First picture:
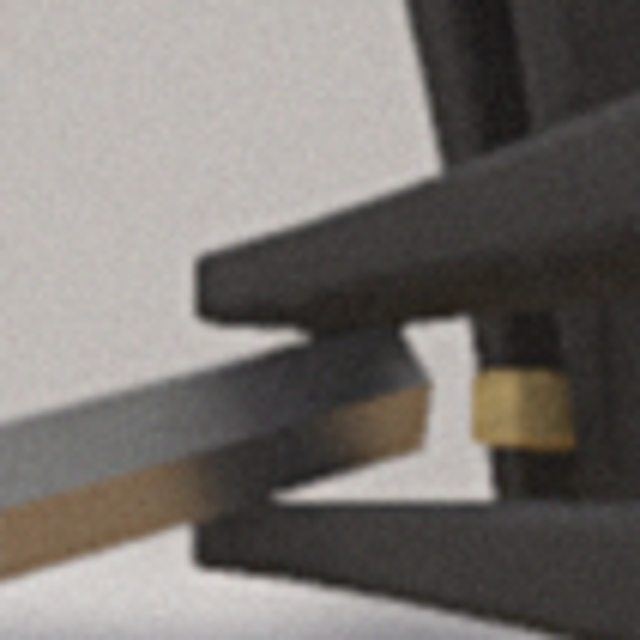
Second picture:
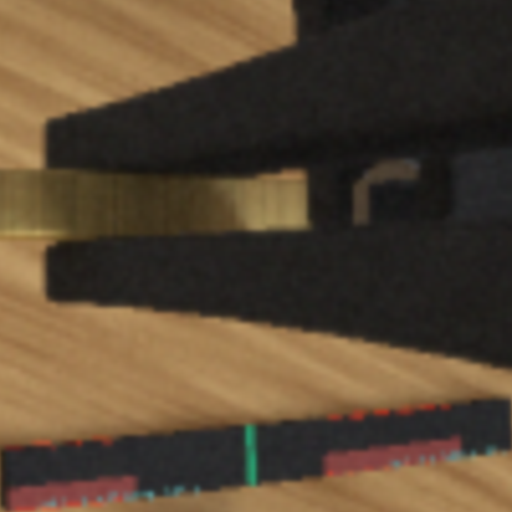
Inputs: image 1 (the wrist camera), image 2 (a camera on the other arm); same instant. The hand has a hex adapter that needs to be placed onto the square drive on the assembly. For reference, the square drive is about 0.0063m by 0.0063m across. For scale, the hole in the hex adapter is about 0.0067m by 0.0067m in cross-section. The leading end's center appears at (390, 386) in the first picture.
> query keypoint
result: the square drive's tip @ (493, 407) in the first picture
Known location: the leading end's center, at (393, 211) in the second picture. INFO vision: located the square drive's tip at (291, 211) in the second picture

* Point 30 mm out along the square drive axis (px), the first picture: (218, 390)
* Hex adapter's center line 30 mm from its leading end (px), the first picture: (93, 472)
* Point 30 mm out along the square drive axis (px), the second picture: (506, 219)
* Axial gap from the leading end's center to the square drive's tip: 12.3 mm
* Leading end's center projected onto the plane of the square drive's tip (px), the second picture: (298, 208)
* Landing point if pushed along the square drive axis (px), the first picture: (495, 393)

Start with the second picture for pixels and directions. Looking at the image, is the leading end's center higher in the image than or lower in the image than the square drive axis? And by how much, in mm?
Higher, 0.4 mm

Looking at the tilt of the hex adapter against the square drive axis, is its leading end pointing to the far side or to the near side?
Near side

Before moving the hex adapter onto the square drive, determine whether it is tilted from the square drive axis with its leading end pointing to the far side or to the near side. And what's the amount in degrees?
Near side, 16°

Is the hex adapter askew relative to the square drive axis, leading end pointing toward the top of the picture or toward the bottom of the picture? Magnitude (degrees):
Up, 3°
